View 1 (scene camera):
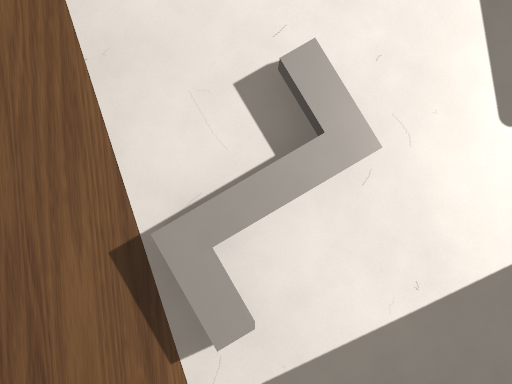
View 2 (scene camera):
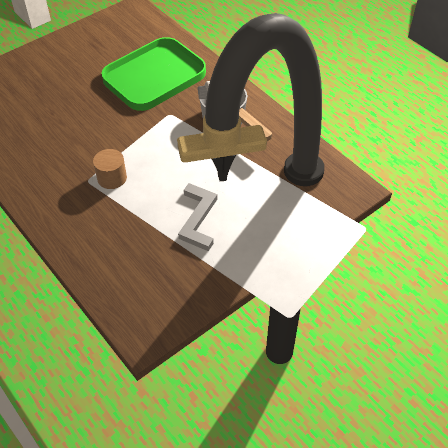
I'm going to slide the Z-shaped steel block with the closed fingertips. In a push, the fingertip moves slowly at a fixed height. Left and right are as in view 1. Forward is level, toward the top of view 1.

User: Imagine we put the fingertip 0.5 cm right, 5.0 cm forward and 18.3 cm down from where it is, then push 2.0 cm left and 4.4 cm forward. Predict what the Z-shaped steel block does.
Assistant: It slides, and turns counterclockwise by about 20° (seen from above).
